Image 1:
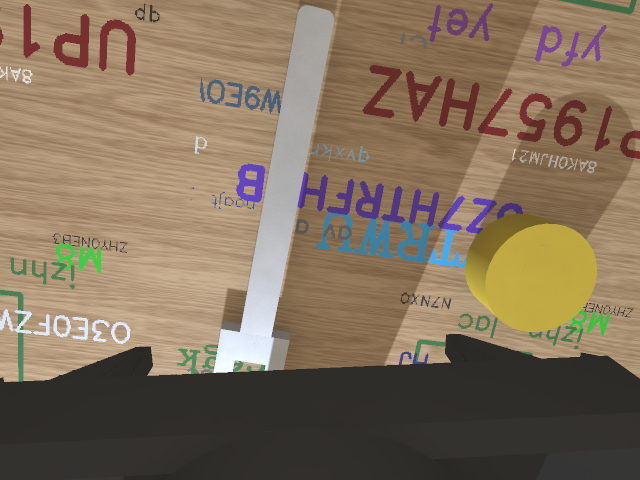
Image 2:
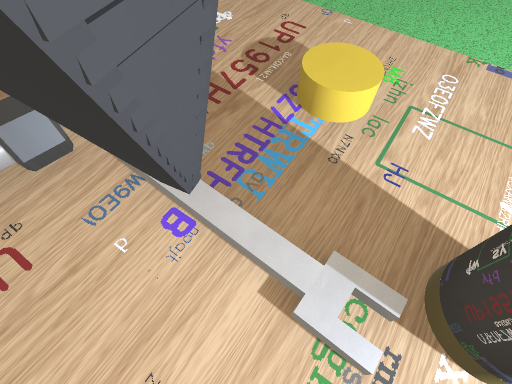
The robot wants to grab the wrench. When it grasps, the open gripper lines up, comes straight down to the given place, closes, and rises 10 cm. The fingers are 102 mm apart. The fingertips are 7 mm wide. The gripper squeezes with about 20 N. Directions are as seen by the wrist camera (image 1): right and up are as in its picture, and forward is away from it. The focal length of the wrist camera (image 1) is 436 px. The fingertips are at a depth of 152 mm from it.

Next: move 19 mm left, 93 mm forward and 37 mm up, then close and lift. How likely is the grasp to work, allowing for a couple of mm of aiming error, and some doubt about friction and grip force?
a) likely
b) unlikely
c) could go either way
c

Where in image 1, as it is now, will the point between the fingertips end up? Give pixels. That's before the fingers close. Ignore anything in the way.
[274, 242]

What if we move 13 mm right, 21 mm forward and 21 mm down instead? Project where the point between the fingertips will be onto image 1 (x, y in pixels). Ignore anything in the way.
[337, 388]

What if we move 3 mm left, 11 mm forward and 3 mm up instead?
[294, 334]
